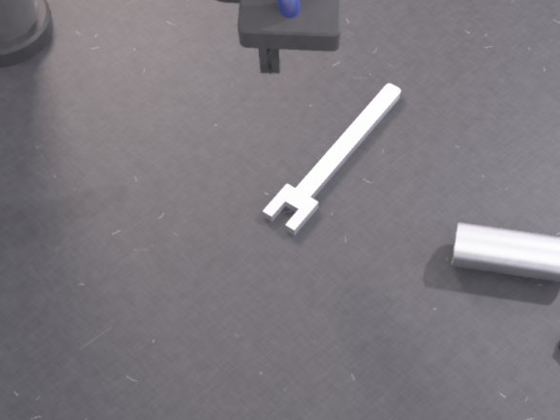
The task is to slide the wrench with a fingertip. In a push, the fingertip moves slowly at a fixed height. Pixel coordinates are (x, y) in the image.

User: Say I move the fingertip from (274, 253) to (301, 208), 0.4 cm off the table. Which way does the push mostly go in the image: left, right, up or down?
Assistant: up

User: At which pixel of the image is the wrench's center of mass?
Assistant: (333, 159)

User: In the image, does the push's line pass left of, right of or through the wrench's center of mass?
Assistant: Through it

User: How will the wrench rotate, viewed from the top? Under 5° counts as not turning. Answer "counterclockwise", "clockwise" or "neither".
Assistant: neither
